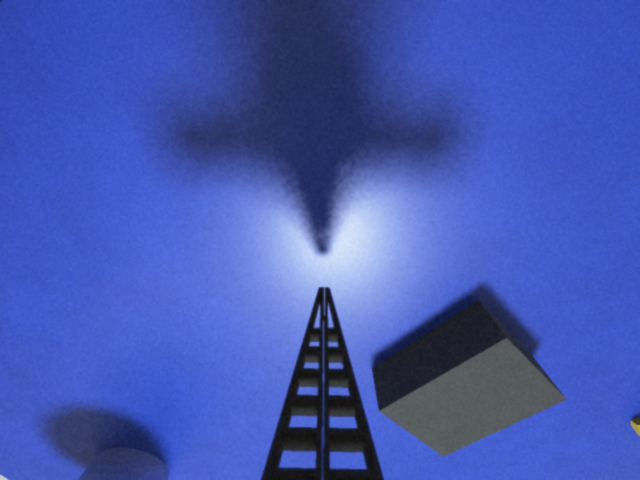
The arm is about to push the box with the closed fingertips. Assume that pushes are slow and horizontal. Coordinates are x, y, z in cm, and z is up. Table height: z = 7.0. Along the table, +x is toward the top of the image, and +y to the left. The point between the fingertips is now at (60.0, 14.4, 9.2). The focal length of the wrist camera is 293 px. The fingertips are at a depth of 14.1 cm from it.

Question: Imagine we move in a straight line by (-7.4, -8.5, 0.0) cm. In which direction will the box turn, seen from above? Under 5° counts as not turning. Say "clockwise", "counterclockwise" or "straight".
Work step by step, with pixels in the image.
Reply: The push goes from (324, 291) to (468, 395).
In the image, it goes mostly right.
The center of mass is at (460, 382). Projected to the push's height, it's at (465, 393).
The push's line passes through the center of mass.
Pushing right, through the center of mass, slides it with almost no turn.
Answer: straight

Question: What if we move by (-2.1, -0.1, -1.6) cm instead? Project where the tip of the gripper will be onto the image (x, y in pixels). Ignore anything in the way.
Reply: (326, 305)

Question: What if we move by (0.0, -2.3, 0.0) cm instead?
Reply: (372, 291)
